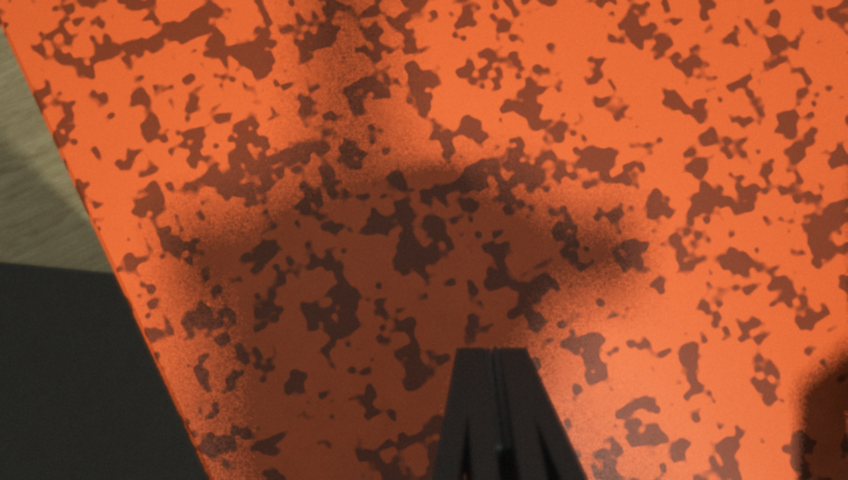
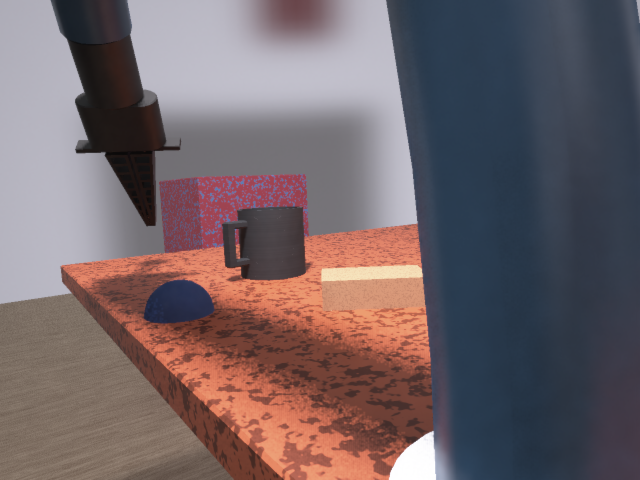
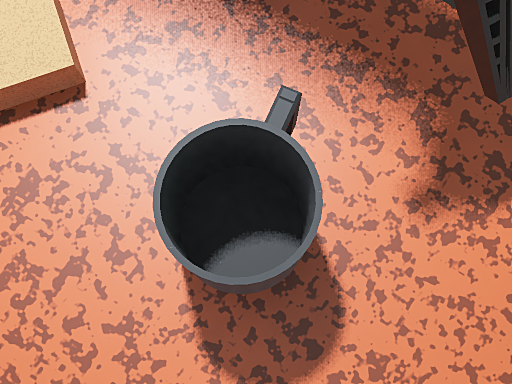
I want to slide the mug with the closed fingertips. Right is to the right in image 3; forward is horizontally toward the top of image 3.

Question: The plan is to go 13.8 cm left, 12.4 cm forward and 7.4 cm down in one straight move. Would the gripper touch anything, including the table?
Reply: Yes.
